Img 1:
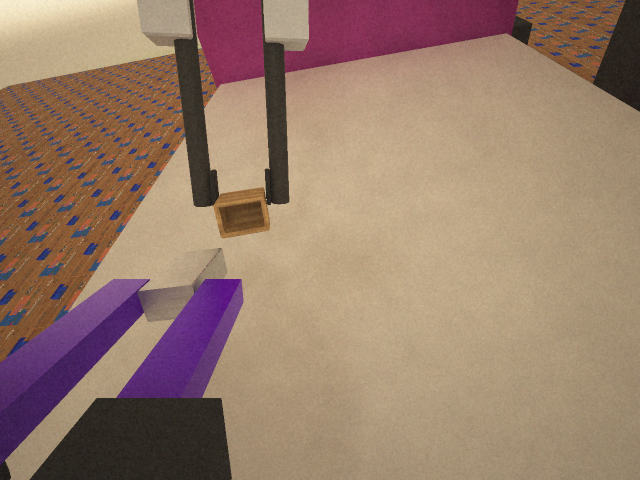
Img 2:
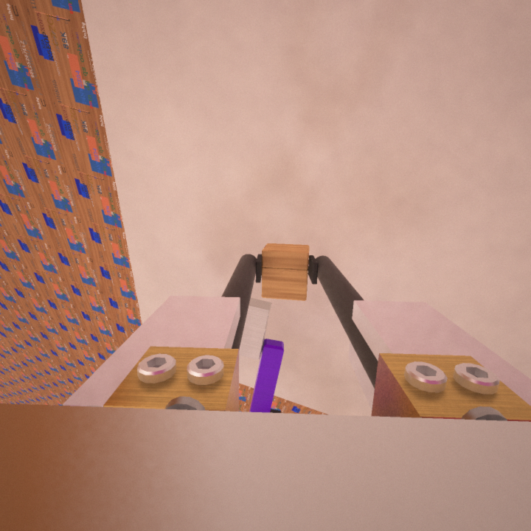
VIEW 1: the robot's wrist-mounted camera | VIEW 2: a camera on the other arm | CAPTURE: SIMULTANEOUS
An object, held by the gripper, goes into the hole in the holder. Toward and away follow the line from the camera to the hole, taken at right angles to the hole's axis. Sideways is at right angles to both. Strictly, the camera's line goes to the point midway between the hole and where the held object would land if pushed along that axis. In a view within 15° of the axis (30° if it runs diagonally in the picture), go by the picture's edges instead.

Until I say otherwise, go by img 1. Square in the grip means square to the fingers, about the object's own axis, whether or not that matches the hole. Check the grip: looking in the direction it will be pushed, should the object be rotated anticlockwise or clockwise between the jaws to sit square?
It should be rotated clockwise between the jaws.
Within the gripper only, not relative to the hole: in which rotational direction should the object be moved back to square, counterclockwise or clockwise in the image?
Clockwise
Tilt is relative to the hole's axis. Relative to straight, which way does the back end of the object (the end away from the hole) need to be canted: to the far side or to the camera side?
Camera side
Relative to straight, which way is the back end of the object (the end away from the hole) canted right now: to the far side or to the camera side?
Far side
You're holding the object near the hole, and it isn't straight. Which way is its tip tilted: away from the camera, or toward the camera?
toward
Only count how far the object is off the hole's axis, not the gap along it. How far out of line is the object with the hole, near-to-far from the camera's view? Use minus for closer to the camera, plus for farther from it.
+22.6 mm
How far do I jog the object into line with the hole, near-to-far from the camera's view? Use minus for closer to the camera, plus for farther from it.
-22.6 mm
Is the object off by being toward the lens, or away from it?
Away from the lens, 22.6 mm.
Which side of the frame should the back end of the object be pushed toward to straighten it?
Right
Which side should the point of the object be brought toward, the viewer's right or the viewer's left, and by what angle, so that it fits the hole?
The viewer's left, 9°
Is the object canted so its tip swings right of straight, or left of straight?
Right
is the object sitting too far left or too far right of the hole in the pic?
too far left
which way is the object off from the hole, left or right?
left
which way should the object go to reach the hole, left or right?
right
